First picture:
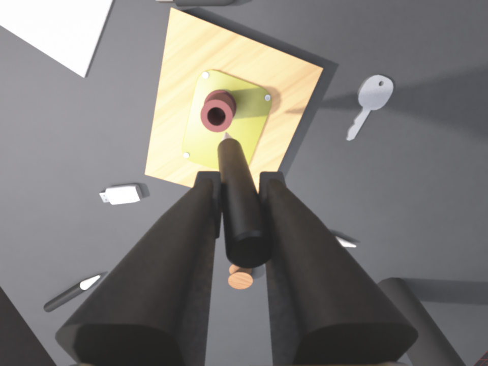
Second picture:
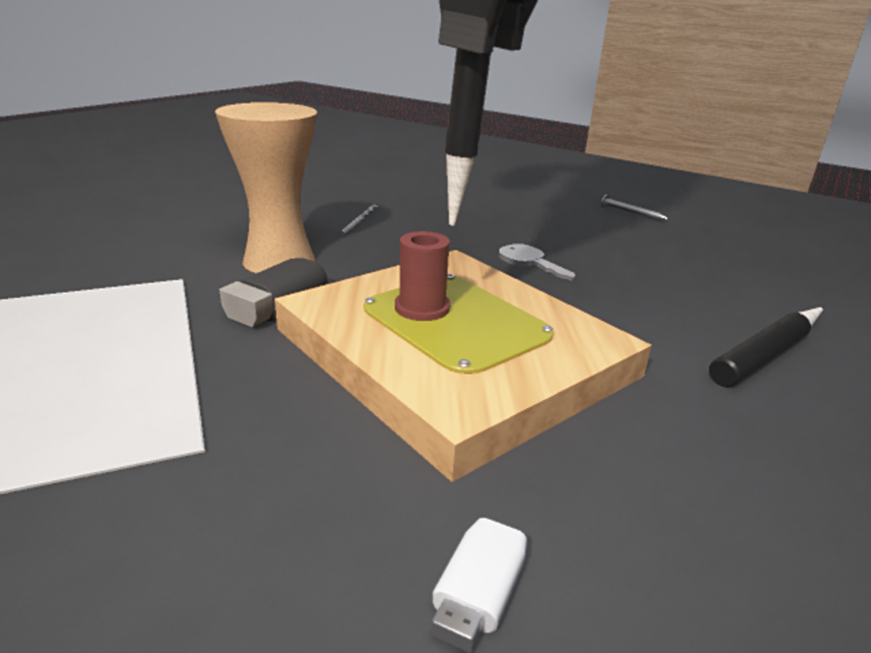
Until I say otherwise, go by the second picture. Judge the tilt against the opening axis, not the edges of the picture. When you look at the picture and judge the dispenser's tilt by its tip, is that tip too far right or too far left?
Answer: The tip is too far left.
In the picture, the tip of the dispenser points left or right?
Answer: left
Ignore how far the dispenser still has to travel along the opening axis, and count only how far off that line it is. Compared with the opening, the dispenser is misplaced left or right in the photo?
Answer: Right
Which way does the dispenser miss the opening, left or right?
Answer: right
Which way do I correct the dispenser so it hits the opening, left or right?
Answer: left
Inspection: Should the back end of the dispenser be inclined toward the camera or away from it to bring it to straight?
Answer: The back end should be inclined 6° toward the camera.
